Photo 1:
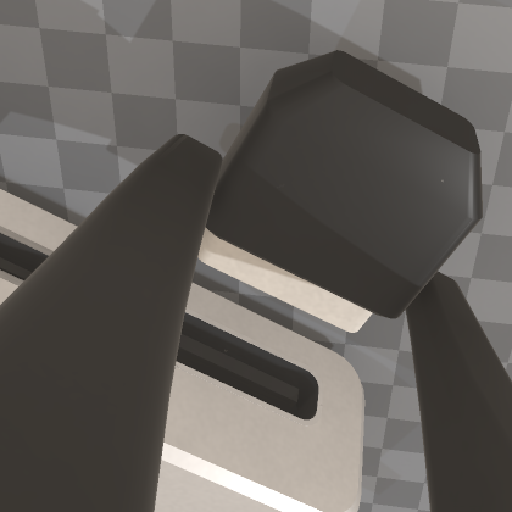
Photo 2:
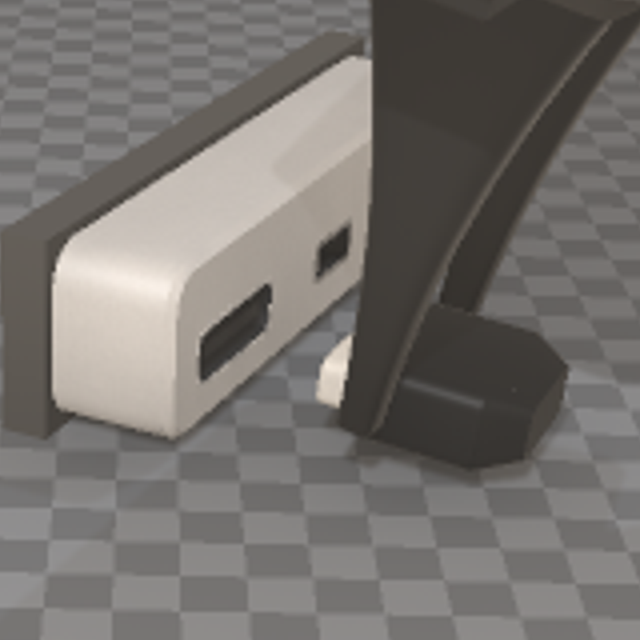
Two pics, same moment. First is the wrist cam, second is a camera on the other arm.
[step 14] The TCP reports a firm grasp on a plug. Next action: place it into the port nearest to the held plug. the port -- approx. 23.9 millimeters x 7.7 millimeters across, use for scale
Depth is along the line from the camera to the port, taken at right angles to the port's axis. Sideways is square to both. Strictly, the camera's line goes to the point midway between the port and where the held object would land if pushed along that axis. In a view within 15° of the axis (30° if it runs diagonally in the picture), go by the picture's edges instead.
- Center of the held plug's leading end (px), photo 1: (279, 280)
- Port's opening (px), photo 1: (242, 364)
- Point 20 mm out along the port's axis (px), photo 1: (317, 277)
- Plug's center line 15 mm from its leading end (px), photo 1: (340, 195)
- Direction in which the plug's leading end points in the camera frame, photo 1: [-0.49, 0.77, 0.41]
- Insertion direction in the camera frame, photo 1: [-0.51, 0.72, 0.47]
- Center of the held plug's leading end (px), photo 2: (348, 353)
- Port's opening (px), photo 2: (235, 331)
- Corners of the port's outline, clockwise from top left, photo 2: (199, 336), (272, 278), (269, 326), (197, 388)
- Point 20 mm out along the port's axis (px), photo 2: (366, 362)
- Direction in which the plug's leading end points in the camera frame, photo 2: [-0.91, -0.29, 0.29]
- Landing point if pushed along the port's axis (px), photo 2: (245, 328)
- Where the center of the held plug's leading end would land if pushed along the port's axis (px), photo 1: (222, 349)

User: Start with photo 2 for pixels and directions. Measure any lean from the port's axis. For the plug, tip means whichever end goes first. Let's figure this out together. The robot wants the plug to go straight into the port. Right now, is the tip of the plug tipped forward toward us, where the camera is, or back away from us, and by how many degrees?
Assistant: Forward toward us, 4 degrees.

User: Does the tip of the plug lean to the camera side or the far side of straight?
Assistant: It leans to the camera side, by 4°.

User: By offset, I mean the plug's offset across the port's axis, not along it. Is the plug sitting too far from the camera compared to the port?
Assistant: Yes

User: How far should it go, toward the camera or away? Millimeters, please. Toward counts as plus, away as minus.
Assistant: +3 mm

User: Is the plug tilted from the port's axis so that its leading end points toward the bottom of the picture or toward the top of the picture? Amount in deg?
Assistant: 3 degrees up

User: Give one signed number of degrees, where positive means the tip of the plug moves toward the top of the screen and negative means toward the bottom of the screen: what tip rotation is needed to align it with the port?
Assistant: -3

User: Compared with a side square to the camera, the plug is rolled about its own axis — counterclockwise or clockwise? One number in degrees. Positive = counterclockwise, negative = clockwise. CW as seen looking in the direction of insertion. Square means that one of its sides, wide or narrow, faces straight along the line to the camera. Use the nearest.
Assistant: 26

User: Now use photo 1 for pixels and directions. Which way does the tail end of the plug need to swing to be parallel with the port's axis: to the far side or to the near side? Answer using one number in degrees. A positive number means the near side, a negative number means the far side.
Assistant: 3

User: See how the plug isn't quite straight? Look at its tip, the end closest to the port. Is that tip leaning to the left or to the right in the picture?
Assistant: Right

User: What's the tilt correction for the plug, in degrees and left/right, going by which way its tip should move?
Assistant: 3° left
